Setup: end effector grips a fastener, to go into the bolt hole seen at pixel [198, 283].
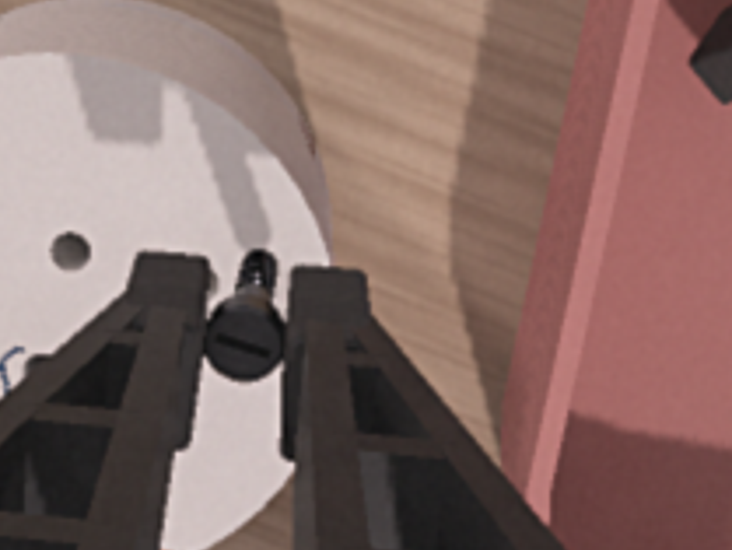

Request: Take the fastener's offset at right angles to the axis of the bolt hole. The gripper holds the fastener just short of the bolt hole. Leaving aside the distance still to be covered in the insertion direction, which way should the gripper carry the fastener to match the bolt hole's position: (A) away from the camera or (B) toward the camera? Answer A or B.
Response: A
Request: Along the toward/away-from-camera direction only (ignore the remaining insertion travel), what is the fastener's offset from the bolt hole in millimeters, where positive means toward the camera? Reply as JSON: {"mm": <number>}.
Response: {"mm": 4}
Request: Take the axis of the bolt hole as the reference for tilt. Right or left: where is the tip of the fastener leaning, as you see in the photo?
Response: right
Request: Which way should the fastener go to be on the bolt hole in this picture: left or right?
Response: left
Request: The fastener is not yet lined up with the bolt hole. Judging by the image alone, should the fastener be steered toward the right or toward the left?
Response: Toward the left
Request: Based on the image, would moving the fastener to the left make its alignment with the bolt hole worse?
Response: No
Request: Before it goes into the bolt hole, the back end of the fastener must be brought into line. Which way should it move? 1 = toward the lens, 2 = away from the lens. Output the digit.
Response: 1
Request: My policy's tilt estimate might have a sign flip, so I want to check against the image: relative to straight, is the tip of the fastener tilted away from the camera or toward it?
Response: The tip is tilted toward the camera.
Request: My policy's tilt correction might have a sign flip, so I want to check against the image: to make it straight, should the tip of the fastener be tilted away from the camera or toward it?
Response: The tip should be tilted away from the camera.
